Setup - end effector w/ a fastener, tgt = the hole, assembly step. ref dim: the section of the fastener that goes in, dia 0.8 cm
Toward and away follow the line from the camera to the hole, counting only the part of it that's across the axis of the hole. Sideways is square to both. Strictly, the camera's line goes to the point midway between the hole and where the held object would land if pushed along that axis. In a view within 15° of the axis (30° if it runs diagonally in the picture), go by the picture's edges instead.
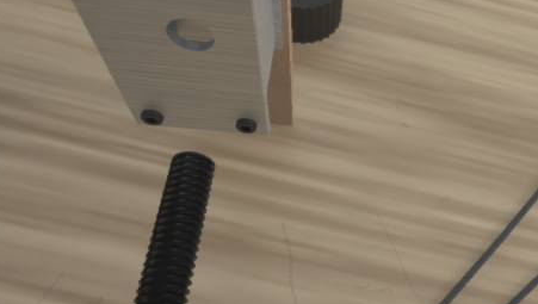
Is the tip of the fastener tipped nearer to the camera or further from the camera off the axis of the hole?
further
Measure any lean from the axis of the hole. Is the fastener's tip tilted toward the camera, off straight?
No.
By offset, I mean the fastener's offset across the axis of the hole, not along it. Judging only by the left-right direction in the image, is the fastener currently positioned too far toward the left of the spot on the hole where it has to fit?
No
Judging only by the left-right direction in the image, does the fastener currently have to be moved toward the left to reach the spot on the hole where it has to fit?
Yes
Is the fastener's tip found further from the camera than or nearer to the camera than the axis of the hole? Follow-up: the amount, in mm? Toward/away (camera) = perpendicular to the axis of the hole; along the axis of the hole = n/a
0 mm
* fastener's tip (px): x=194, y=162
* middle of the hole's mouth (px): x=190, y=35
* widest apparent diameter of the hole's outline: 50 px
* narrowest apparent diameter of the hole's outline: 29 px
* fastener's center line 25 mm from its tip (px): x=163, y=292
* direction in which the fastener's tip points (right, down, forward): [-0.02, -0.84, 0.55]
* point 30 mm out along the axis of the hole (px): x=156, y=160
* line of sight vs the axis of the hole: 51°
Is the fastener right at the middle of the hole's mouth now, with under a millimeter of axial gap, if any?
no
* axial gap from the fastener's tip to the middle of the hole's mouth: 29 mm
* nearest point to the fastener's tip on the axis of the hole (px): x=158, y=153
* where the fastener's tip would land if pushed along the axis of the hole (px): x=220, y=45
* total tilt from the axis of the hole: 5°
